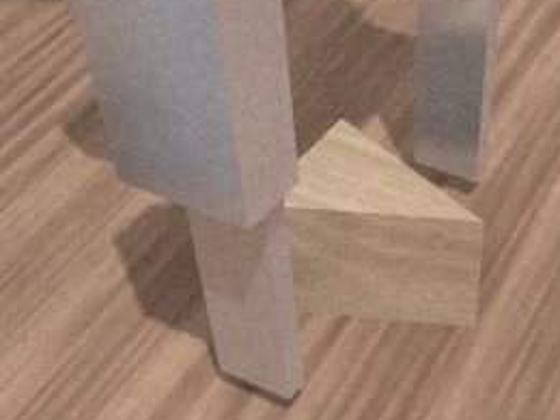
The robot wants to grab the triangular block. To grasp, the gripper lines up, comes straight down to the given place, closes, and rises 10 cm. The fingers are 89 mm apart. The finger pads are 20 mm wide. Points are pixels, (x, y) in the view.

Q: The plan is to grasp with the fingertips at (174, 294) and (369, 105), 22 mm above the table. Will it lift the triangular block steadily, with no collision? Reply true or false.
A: true
